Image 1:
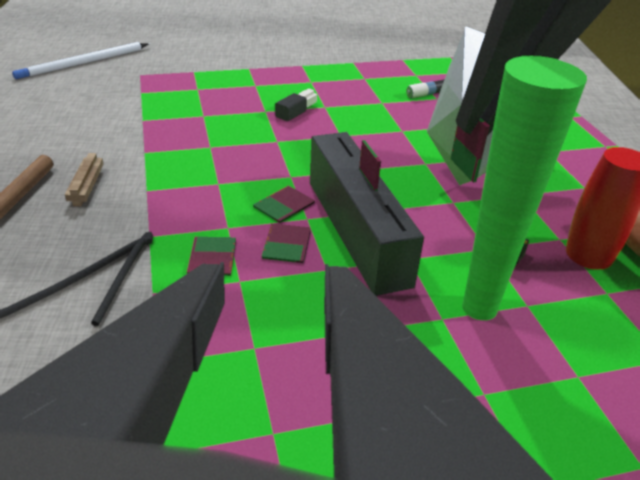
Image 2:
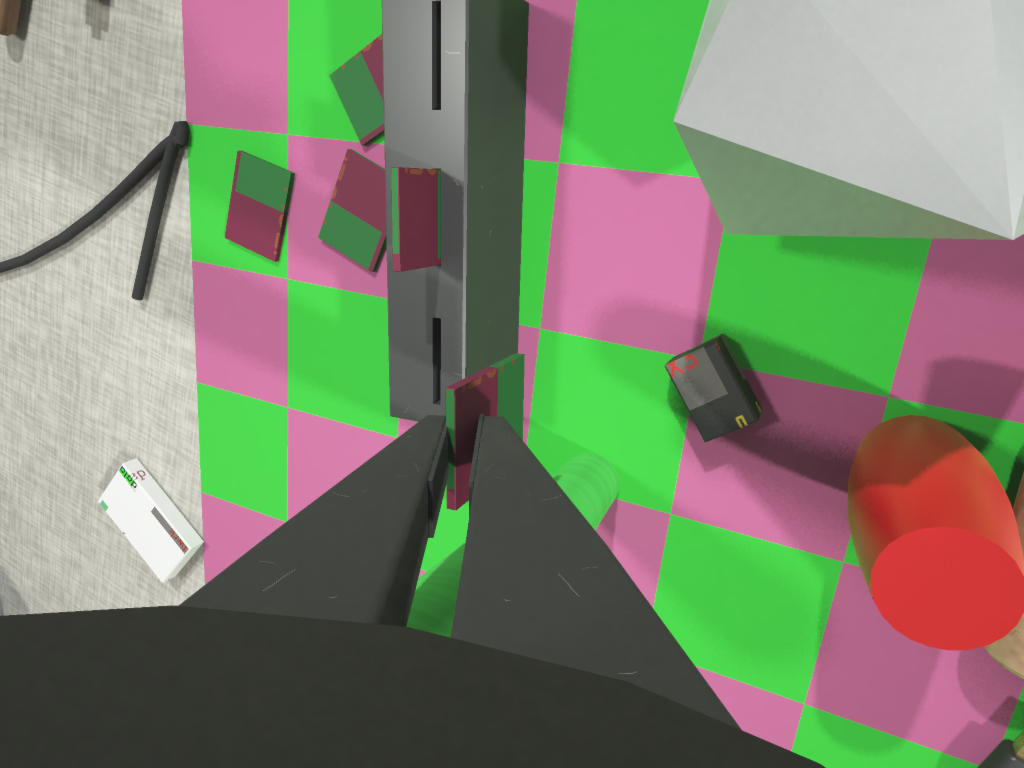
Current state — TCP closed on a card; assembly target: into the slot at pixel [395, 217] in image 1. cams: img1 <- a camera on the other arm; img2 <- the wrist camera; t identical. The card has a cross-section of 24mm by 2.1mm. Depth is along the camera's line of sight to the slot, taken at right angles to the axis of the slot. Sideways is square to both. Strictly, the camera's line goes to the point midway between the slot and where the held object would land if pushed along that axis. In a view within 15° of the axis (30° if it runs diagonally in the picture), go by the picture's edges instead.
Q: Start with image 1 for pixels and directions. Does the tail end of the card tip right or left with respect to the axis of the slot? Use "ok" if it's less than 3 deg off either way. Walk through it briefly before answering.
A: Leading end at [462, 170]
20 mm back along its center line: [470, 136]
If it were straight, that would be at [470, 136]
The difference has a component of 0.0 px left
At about 2.04 px/mm, that's 0.0 / 2.04 = 0.0 mm
Its tail end leans asin(0.0 / 20) = 0° that way
Answer: ok

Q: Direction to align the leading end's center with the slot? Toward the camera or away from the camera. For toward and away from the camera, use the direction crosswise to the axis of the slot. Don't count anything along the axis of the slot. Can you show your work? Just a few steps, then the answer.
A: Image 1: leading end at [462, 170], slot at [395, 217]
Image 2: leading end at [519, 405], slot at [436, 361]
Let g be the gap along the axis, d the offset away from image 1's camera, and s the offset to the right in image 1
s ≈ 30.2 mm
In image 1 it looks 29.1 mm out along the axis: 0.81 g + 0.58 d - 0.03 s = 29.1
In image 2 it looks -13.3 mm out along the axis: 0.54 g - 0.71 d - 0.44 s = -13.3
Solving: g = 24.0 mm, d = 18.3 mm
Answer: Toward
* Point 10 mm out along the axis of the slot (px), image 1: [397, 202]
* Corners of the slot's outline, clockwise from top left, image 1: [383, 205], [388, 204], [406, 230], [402, 231]
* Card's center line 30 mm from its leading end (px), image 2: [455, 447]
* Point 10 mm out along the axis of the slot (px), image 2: [417, 369]
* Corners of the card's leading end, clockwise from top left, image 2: [516, 352], [525, 353], [522, 456], [514, 454]
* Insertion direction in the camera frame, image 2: [0.40, -0.24, 0.88]
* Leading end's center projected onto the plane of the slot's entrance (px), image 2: [557, 380]
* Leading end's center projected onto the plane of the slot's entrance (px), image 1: [454, 208]
